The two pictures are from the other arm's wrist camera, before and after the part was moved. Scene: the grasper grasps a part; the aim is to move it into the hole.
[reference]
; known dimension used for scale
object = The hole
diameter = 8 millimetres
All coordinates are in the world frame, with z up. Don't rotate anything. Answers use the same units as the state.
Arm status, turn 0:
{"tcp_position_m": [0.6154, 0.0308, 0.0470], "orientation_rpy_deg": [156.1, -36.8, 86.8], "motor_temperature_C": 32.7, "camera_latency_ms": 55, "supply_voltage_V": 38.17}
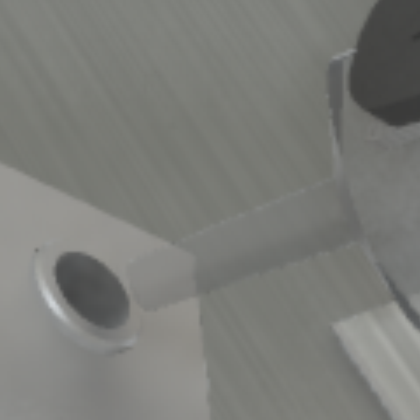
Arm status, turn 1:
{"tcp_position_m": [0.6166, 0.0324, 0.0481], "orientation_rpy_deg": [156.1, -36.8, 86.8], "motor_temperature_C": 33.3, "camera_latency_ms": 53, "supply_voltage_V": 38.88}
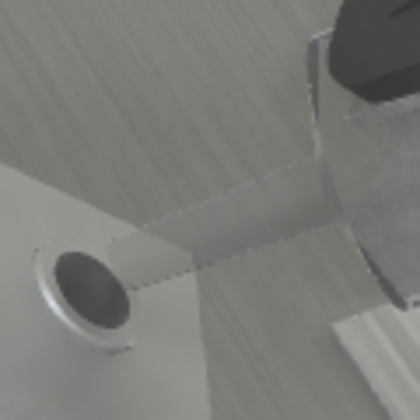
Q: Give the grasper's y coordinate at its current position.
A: 0.0324 m
